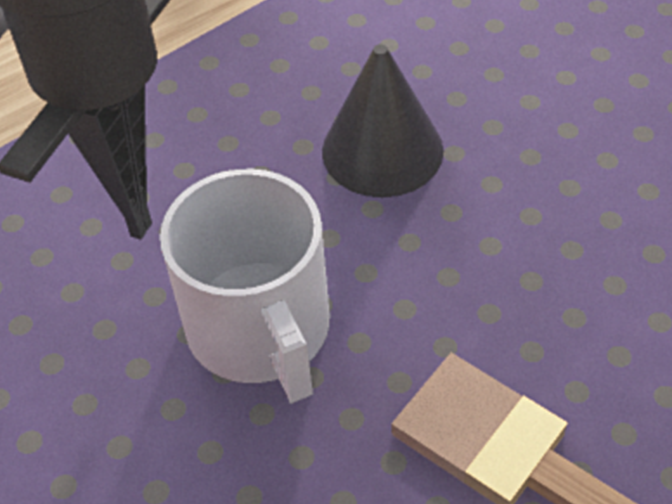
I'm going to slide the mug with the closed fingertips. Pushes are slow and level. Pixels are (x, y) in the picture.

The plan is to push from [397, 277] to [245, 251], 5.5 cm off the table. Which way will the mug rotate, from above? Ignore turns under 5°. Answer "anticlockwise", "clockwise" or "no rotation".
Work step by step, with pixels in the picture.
In the picture, it goes mostly left.
The center of mass is at [255, 292]. Projected to the push's height, it's at [250, 269].
The push's line passes above the center of mass.
Pushing left, above the center of mass, turns it counterclockwise.
Answer: anticlockwise
